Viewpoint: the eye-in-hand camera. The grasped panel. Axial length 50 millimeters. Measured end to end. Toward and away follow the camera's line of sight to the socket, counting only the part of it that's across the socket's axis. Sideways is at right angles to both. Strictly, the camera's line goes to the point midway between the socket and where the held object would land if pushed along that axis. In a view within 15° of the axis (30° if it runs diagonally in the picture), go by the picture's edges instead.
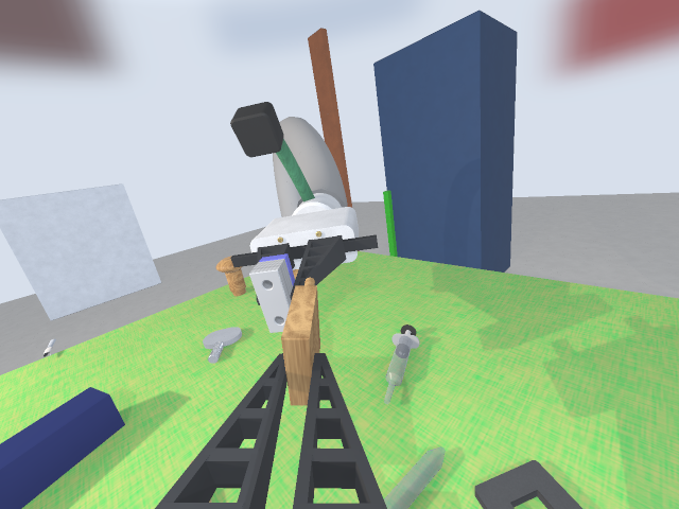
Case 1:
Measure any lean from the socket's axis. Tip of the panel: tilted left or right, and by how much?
Left by 4.9°
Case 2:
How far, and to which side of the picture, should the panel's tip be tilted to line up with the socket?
4.9° to the right
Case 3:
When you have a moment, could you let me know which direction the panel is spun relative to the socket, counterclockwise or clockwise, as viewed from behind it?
Clockwise
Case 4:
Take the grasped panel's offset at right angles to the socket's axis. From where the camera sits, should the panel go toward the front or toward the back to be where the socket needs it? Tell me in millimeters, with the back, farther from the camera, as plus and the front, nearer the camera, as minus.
+15 mm
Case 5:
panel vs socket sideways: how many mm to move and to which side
19 mm, left
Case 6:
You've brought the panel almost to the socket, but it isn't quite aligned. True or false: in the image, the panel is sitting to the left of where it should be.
False
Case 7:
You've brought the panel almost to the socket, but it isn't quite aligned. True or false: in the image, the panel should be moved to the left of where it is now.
True
